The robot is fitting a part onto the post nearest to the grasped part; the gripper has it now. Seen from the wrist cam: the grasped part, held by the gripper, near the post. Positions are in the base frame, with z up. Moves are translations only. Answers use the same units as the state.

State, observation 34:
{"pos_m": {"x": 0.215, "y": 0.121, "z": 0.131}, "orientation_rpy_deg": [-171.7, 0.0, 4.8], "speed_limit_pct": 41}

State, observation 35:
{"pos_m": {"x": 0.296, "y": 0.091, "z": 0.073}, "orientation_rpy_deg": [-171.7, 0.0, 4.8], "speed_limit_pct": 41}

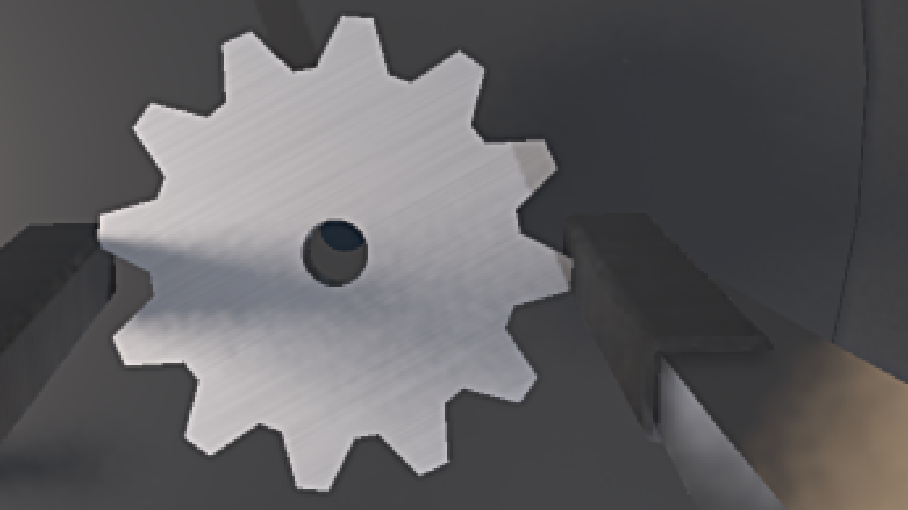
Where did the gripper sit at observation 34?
{"x": 0.215, "y": 0.121, "z": 0.131}
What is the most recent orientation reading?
[-171.7, 0.0, 4.8]
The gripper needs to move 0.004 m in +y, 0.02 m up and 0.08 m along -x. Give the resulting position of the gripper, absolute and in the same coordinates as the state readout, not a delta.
{"x": 0.216, "y": 0.095, "z": 0.093}
